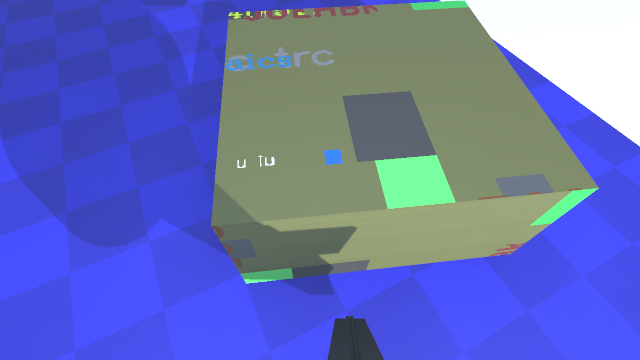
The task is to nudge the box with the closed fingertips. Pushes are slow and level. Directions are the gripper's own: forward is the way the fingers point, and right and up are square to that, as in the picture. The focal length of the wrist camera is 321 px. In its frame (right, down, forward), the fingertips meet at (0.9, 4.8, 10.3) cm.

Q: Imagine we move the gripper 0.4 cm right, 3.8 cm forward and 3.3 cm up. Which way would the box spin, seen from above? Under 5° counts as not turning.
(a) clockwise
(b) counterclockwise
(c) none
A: c

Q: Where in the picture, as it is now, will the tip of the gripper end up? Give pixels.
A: (353, 195)
